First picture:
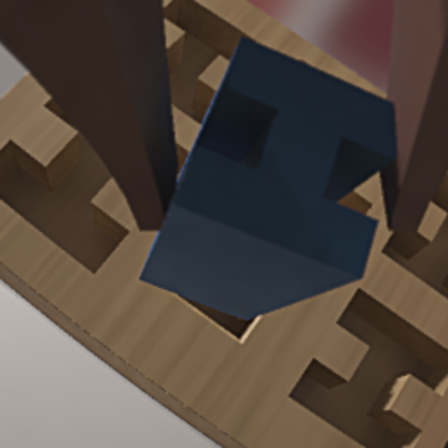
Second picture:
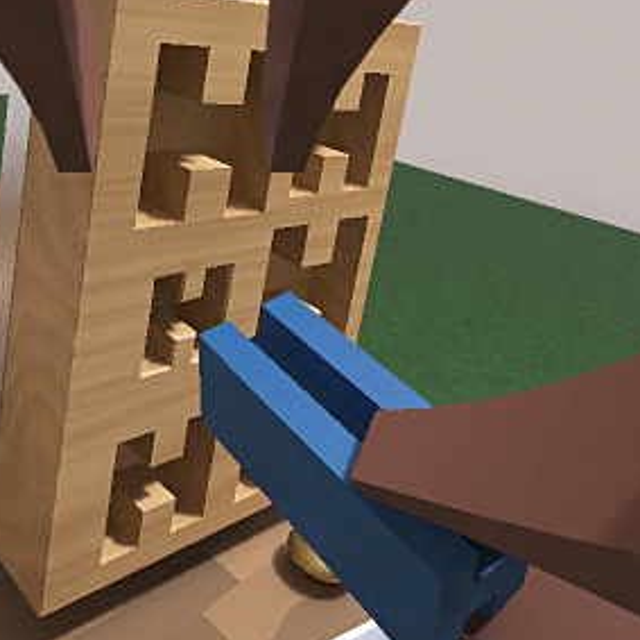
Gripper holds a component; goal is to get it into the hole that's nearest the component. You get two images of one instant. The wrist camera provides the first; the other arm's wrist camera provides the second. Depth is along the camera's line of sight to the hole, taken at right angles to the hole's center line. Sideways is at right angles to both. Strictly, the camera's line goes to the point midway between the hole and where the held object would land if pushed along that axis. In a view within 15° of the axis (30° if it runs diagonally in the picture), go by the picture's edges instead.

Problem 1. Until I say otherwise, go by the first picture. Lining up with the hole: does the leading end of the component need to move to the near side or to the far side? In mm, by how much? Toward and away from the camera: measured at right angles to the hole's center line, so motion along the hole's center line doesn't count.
Far side, 6.5 mm
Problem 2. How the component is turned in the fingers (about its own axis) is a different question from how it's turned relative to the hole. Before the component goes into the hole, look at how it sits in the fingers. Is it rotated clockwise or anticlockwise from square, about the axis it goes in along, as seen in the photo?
It's rotated clockwise from square.
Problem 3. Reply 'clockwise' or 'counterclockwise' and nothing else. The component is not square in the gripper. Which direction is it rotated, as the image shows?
clockwise
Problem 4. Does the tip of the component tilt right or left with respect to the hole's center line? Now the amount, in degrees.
Left, 6 degrees
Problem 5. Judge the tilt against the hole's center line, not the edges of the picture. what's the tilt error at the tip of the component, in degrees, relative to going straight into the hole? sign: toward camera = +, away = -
-6°
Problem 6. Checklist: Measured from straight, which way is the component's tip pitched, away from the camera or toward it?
The tip is pitched 6° away from the camera.
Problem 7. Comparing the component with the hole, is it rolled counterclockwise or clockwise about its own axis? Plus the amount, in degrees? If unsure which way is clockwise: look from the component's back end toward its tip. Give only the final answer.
Counterclockwise, 17 degrees
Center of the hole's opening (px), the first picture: (228, 272)
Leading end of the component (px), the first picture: (212, 247)
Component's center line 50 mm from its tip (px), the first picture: (257, 198)
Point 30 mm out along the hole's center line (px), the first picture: (244, 240)
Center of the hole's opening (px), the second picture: (188, 318)
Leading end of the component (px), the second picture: (245, 355)
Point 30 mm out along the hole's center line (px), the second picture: (255, 363)
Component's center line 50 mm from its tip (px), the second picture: (381, 487)
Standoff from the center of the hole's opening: 32.5 mm
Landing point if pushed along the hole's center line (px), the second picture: (172, 306)
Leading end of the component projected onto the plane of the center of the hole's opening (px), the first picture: (199, 281)
